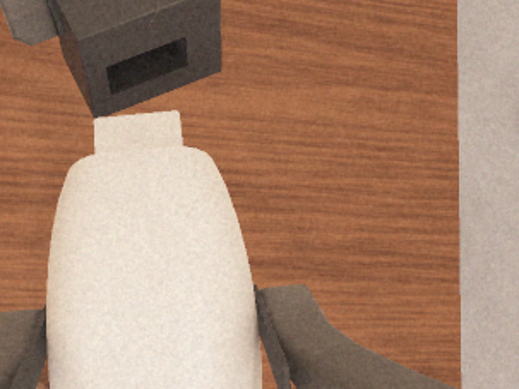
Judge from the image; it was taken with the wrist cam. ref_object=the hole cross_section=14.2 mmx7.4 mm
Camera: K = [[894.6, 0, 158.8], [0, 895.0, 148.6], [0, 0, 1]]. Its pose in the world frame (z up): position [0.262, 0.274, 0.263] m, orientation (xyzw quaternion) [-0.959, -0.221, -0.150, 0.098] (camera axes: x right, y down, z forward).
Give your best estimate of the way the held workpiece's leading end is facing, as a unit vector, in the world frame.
[-0.30, 0.84, -0.44]

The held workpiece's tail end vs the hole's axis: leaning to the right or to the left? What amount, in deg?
Left, 19 degrees

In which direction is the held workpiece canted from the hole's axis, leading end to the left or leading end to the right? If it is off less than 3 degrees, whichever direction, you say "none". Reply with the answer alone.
Right

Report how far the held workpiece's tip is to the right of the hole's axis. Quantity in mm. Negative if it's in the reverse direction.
-6.1

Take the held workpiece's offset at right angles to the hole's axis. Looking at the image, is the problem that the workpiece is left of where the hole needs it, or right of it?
It's left of it.

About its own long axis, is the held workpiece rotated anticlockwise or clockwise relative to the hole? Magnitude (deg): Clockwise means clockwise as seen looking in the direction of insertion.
0 degrees

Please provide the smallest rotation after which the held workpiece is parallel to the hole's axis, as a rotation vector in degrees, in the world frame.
[-11, 4, 16]
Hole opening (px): x=148, y=66
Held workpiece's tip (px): x=137, y=125
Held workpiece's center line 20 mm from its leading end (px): x=146, y=237
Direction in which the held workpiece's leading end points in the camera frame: [-0.07, -0.83, 0.55]

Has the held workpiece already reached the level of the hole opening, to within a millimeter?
No
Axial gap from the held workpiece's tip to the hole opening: 10.2 mm
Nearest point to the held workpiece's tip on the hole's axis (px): x=173, y=110
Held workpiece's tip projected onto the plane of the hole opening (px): x=113, y=80
